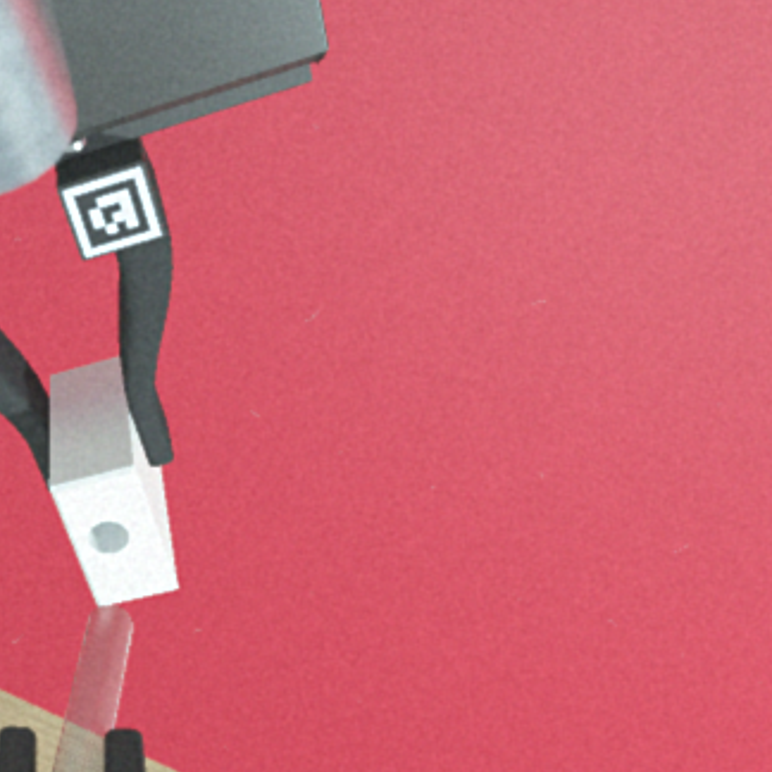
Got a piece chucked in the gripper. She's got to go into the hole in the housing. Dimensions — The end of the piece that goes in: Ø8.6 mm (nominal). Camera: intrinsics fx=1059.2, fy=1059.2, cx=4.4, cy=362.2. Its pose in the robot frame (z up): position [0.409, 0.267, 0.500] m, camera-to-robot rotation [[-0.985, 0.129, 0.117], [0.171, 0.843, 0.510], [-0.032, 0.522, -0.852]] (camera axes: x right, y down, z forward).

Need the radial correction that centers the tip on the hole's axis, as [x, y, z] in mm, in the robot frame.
[-0.4, 1.5, 0.0]

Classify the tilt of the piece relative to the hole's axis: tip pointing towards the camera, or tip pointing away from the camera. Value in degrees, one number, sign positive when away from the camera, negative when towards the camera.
3

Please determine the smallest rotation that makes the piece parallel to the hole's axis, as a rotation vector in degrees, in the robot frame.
[-4, -10, 0]

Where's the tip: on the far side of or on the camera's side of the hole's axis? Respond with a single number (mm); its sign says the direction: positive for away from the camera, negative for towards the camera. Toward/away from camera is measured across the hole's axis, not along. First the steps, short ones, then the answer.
Tip at x=111, y=619, hole at x=108, y=537
Gap along the axis ≈ 26.2 mm
Pushed straight in, it lands at x=105, y=532
Its miss has a component of 5.2 px towards the camera
Scale that way ≈ 3.63 px/mm
Offset = 5.2 / 3.63 = 1.4 mm
Final answer: -1.4

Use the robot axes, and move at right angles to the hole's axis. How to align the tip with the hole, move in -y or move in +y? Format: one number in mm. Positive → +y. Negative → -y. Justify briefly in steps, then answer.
Move right ≈ 0.5 mm, along [-1.00, 0.07, 0.01]
Move away from the camera ≈ 1.4 mm, along [0.07, 1.00, 0.02]
y: 0.5 × 0.07 + 1.4 × 1.0 = 1.4 mm
Final answer: 1.4

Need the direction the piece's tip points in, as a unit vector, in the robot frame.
[-0.18, 0.09, -0.98]

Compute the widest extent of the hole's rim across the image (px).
43 px

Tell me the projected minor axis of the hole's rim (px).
33 px

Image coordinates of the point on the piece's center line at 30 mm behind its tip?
x=85, y=738

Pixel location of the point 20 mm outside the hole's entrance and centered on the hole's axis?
x=112, y=602

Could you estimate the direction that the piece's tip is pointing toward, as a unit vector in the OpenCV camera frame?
[0.23, -0.46, 0.86]

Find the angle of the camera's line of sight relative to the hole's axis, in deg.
40 degrees

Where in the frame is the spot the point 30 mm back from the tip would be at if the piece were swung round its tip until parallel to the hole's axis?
x=119, y=746
